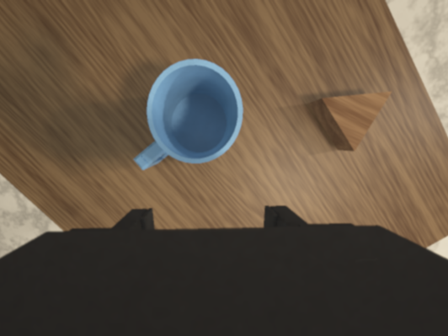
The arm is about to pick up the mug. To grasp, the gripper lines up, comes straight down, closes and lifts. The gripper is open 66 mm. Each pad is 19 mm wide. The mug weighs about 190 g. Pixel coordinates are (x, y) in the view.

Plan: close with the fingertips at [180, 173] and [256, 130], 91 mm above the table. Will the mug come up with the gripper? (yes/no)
no
